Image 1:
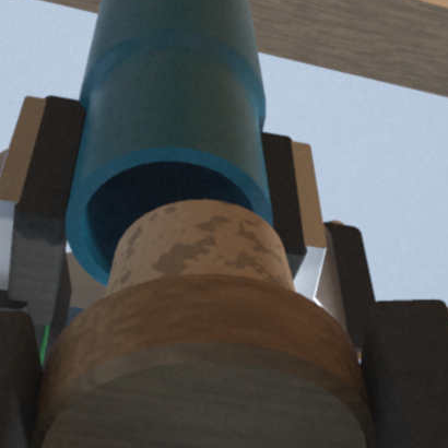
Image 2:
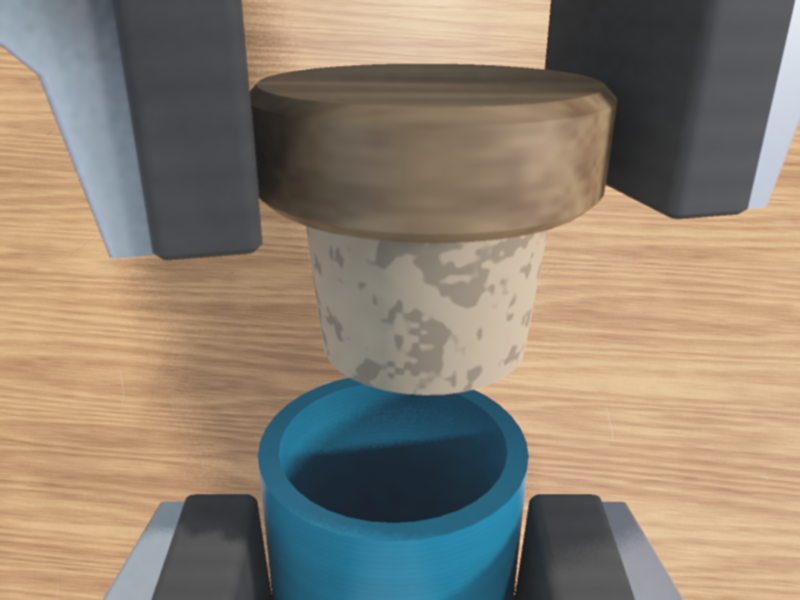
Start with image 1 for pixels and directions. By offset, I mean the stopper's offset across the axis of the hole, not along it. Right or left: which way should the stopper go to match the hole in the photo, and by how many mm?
Left, 3.7 mm
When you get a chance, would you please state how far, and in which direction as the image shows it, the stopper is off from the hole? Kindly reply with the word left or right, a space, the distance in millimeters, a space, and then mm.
right 3.7 mm
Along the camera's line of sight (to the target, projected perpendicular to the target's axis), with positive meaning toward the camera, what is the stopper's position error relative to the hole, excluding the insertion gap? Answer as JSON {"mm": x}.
{"mm": 3.1}
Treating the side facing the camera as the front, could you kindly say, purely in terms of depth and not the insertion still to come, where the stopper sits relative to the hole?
In front of it
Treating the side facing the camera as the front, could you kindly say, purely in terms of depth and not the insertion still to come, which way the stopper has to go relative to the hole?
Toward the back
